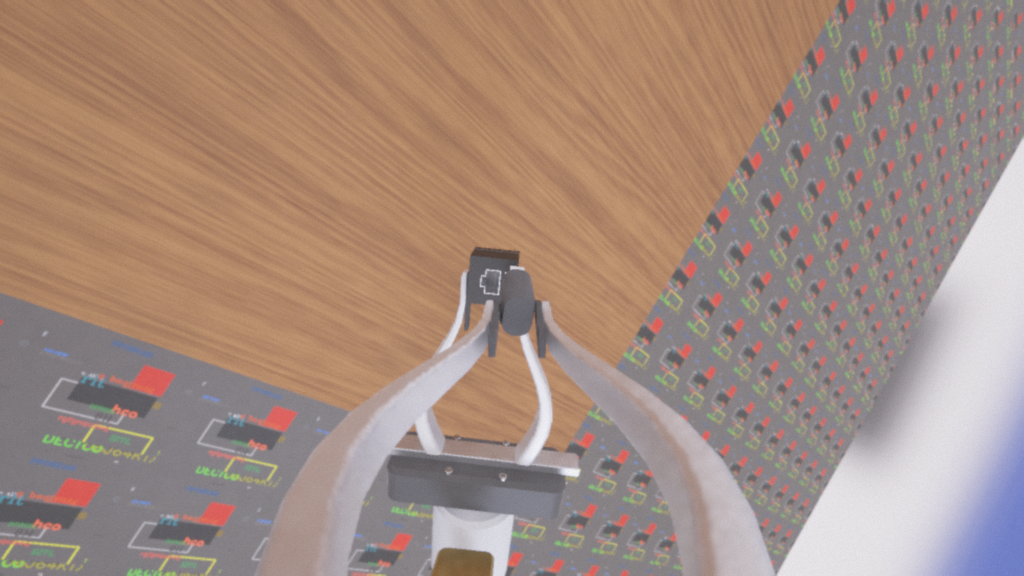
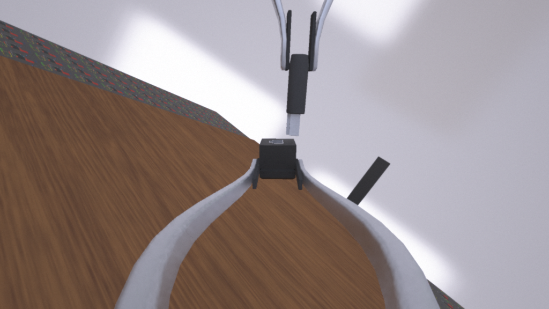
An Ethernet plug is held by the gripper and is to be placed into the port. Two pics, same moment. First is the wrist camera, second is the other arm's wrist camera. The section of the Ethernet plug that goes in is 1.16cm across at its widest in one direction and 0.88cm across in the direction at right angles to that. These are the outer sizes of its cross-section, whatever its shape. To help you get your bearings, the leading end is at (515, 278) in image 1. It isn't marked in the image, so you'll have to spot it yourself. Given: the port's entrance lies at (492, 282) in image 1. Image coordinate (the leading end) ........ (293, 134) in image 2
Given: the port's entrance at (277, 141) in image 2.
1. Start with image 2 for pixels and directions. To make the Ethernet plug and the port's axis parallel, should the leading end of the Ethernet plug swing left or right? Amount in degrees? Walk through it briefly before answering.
Leading end at (293, 134)
50 mm back along its center line: (299, 59)
If it were straight, that would be at (295, 59)
The difference has a component of 3.4 px right
At about 1.52 px/mm, that's 3.4 / 1.52 = 2.2 mm
Its tail end leans asin(2.2 / 50) = 3° that way, so its leading end points left
Answer: 3 degrees right
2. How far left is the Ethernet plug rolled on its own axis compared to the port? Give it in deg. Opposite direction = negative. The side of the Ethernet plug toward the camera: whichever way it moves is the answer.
2
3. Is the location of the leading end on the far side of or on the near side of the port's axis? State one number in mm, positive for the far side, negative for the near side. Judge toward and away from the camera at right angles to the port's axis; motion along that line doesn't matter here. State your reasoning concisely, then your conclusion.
Image 2: leading end at (293, 134), port at (277, 141)
Image 1: leading end at (515, 278), port at (492, 282)
Let g be the gap along the axis, d the offset away from image 2's camera, and s the offset to the right in image 2
s ≈ 11.2 mm
In image 2 it looks 5.2 mm out along the axis: 0.98 g + 0.19 d - 0.01 s = 5.2
In image 1 it looks -5.1 mm out along the axis: 0.29 g - 0.95 d - 0.15 s = -5.1
Solving: g = 4.5 mm, d = 5.0 mm
Answer: 5.0
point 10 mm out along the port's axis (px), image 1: (490, 288)
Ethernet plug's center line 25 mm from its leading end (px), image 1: (516, 294)
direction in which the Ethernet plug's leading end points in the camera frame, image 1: [0.00, -0.30, 0.95]
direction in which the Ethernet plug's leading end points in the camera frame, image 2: [-0.05, 0.97, 0.25]
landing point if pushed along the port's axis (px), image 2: (293, 140)
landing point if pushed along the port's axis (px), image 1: (515, 275)
